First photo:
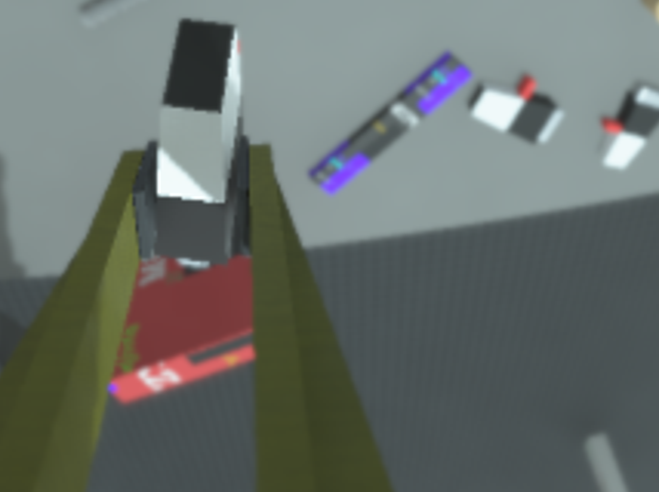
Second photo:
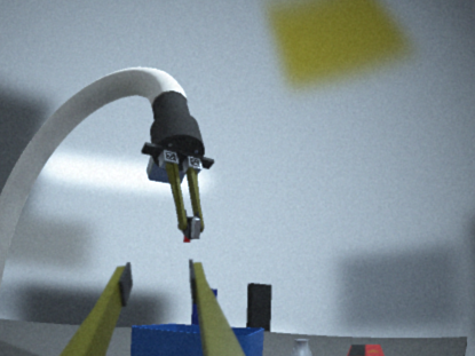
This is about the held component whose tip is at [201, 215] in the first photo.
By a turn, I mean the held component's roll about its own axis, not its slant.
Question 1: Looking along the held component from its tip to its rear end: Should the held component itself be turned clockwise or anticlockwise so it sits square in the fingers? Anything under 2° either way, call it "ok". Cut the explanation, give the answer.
clockwise
